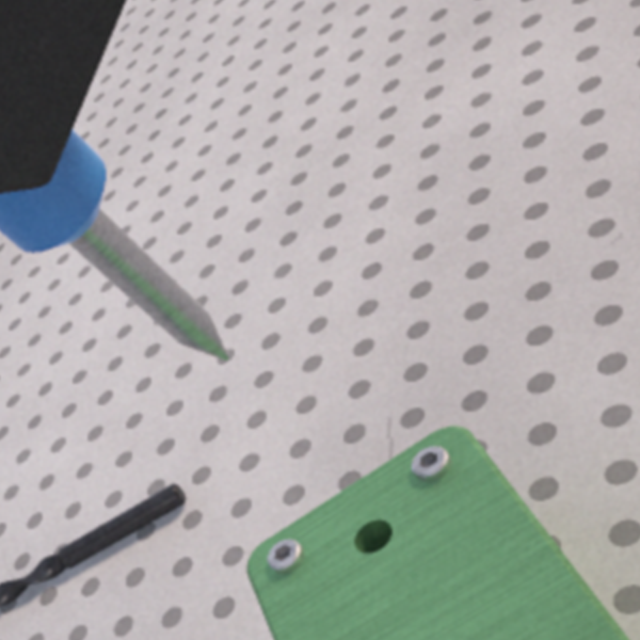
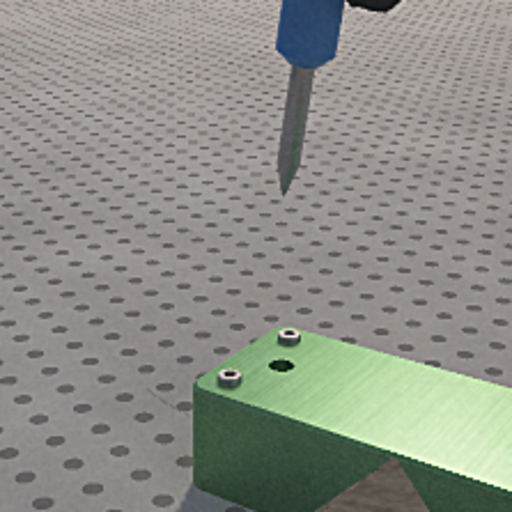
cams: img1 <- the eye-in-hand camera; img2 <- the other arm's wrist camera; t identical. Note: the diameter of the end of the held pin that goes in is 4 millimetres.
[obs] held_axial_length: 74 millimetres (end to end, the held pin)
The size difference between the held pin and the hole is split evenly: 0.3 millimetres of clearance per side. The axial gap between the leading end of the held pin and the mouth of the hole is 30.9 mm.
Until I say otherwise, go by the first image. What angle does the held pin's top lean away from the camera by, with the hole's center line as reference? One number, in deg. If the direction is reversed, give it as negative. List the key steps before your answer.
Leading end at (226, 358)
20 mm back along its center line: (103, 244)
If it were straight, that would be at (106, 212)
The difference has a component of 17.9 px closer to the camera
At about 4.9 px/mm, that's 17.9 / 4.9 = 3.7 mm
Its top leans asin(3.7 / 20) = 11° that way, so its leading end points farther from the camera
Answer: -11
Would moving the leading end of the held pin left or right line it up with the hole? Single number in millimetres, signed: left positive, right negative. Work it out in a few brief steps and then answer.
Leading end at (226, 358), hole at (373, 536)
Gap along the axis ≈ 30.9 mm
Pushed straight in, it lands at (373, 537)
Its miss has a component of 0.0 px left
Scale that way ≈ 9.13 px/mm
Offset = 0.0 / 9.13 = 0.0 mm
Answer: 0.0
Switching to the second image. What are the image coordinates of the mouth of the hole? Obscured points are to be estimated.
(281, 365)
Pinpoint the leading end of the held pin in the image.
(283, 195)
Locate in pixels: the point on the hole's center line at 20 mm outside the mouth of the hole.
(282, 256)
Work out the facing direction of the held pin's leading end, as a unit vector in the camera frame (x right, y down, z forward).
[-0.12, 0.93, 0.34]
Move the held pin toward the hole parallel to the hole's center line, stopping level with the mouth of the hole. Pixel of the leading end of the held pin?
(281, 365)
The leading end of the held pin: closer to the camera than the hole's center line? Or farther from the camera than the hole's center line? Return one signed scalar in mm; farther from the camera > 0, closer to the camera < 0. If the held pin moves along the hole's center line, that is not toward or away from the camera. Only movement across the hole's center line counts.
0.0
